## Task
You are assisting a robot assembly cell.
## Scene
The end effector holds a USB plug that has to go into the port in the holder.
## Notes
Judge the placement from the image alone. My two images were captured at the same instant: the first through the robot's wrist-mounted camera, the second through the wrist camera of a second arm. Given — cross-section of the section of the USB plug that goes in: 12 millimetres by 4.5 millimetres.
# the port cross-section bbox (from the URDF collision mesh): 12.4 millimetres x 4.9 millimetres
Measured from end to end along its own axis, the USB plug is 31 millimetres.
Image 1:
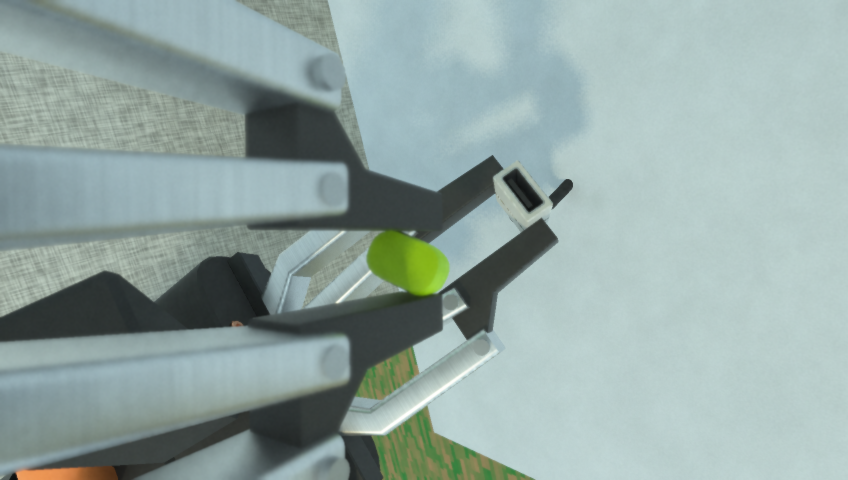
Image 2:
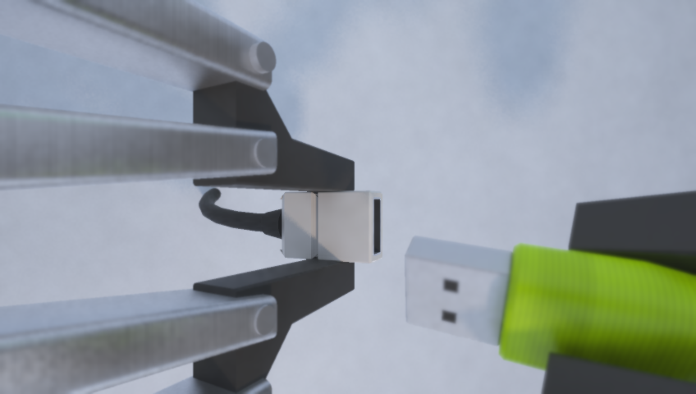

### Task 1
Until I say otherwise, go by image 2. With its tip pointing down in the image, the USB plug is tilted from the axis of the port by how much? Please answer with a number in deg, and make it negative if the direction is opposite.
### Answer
-7
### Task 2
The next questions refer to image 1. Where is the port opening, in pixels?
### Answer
(522, 190)
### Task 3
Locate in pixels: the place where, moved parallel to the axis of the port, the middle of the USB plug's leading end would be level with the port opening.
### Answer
(433, 275)
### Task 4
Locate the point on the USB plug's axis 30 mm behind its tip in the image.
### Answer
(402, 261)
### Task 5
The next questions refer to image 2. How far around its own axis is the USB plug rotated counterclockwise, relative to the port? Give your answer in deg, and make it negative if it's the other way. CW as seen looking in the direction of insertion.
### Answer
31
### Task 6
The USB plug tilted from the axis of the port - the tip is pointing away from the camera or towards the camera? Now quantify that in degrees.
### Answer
Towards, 1°
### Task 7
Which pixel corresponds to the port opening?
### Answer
(377, 226)
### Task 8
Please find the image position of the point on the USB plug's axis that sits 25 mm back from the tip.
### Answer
(635, 327)
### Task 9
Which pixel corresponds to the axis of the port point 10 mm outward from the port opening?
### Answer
(420, 227)
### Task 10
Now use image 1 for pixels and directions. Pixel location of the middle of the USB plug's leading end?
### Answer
(422, 267)
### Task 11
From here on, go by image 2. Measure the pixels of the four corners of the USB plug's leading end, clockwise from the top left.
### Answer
(413, 234), (414, 300), (405, 323), (404, 255)
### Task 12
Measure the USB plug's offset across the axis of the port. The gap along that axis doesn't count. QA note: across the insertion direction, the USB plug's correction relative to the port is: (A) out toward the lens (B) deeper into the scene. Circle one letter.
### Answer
B
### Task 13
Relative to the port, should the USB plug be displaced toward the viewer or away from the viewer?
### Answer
Away from the viewer
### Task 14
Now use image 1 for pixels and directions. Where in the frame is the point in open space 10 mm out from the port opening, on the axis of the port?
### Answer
(523, 178)
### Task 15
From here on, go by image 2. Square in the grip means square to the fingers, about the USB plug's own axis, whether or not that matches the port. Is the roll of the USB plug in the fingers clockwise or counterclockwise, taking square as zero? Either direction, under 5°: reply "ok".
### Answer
Clockwise
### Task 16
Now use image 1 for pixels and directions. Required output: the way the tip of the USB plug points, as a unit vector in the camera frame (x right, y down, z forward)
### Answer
[0.13, 0.08, 0.99]
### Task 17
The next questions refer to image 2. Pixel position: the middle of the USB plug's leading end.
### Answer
(409, 280)
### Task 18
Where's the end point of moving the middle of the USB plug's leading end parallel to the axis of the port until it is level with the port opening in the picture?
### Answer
(306, 271)
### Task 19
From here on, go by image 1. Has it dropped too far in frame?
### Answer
Yes
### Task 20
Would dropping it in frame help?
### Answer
No
